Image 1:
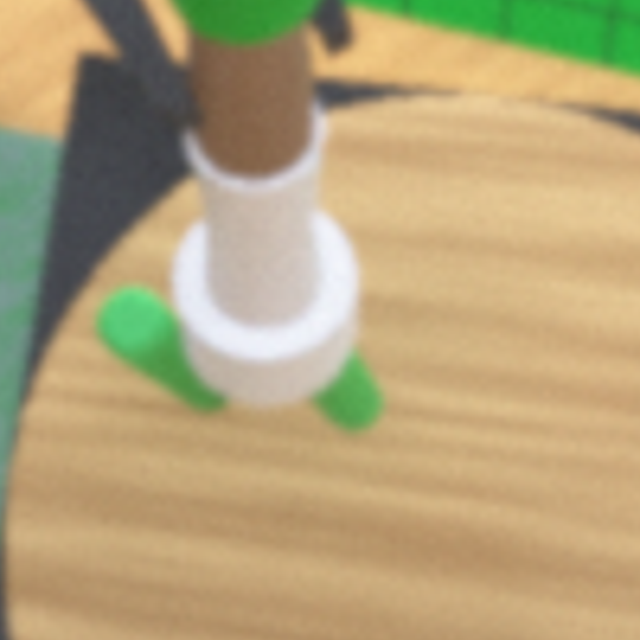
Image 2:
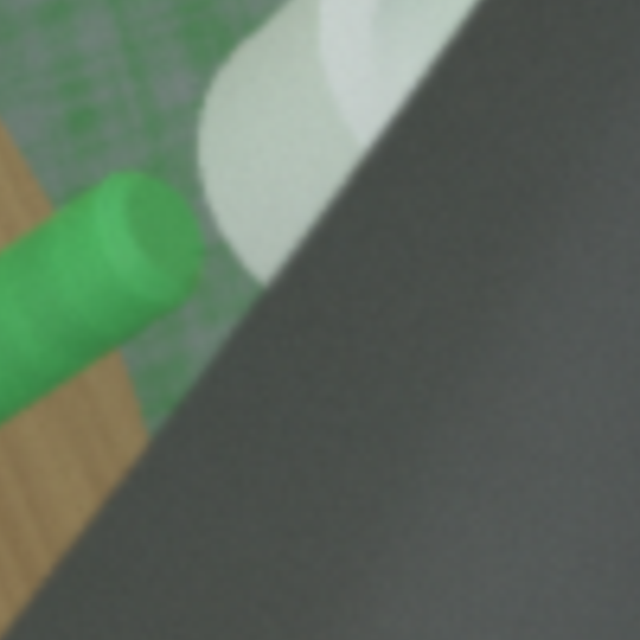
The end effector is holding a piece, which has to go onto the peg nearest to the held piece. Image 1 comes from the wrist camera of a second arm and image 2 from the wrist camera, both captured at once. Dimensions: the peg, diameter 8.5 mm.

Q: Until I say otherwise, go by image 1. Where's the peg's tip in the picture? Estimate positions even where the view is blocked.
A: (309, 345)

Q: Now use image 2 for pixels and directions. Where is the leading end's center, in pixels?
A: (348, 176)

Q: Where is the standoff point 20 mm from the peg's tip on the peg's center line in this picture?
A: (436, 44)

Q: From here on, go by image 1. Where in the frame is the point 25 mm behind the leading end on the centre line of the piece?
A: (260, 217)

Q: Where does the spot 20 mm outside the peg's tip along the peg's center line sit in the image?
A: (290, 319)

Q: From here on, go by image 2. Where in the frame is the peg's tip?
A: (164, 227)

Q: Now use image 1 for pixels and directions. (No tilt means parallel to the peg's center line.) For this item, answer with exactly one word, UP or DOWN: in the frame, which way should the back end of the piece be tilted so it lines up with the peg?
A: DOWN

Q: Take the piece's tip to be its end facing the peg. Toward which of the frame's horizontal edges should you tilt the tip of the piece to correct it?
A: Toward the top edge

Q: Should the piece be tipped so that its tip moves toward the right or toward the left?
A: Its tip should move toward the right.

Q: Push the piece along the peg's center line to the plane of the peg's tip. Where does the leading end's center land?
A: (280, 342)

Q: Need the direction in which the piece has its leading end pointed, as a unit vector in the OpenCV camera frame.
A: [0.04, 0.50, 0.87]

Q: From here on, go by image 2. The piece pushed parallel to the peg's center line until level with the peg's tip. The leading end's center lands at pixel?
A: (190, 281)

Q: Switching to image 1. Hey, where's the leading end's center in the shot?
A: (268, 327)

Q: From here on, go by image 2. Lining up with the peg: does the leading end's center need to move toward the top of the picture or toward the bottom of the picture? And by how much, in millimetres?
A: 3.4 mm up
